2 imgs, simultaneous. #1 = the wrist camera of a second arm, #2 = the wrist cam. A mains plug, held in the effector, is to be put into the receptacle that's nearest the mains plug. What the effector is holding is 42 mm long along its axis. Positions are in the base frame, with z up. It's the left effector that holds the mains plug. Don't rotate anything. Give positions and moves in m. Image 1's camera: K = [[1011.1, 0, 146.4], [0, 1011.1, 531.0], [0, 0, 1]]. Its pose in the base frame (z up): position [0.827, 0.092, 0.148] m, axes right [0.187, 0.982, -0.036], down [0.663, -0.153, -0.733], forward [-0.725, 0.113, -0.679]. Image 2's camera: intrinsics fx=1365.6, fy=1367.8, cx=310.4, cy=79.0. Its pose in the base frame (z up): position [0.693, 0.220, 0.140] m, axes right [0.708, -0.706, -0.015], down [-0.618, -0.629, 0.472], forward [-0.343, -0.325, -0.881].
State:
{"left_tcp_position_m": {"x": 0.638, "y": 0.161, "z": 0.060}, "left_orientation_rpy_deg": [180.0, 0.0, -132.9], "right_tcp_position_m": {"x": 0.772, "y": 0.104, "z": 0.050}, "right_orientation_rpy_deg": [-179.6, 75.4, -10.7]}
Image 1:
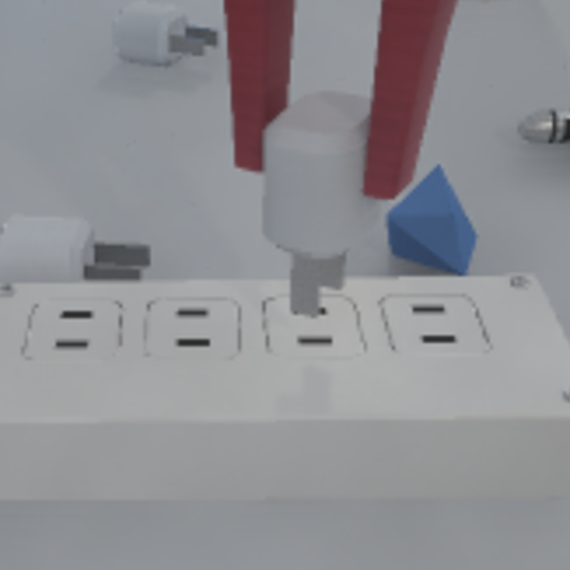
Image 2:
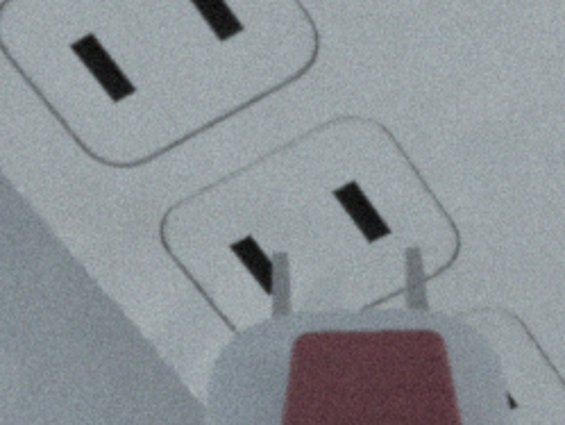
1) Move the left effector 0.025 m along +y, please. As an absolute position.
{"x": 0.638, "y": 0.186, "z": 0.060}
